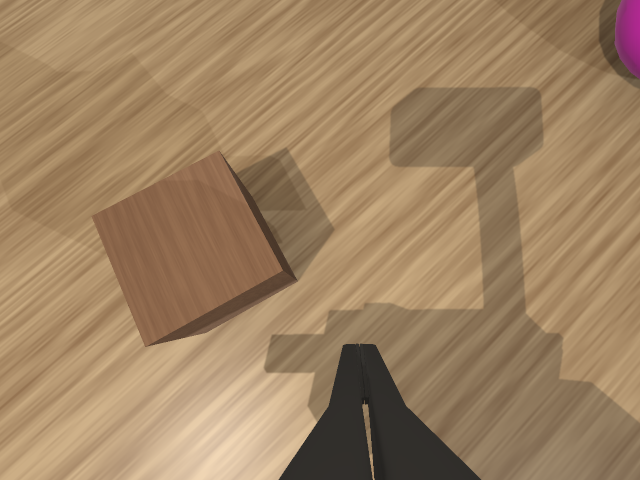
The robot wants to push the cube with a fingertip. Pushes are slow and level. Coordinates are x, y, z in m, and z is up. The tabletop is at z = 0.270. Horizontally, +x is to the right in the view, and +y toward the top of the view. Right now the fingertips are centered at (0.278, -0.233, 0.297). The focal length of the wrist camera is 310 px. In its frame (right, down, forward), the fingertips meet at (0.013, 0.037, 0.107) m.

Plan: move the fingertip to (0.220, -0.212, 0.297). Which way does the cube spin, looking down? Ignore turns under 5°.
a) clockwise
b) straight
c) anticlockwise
a

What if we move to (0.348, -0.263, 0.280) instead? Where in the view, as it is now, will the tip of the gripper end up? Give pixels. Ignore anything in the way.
(545, 425)
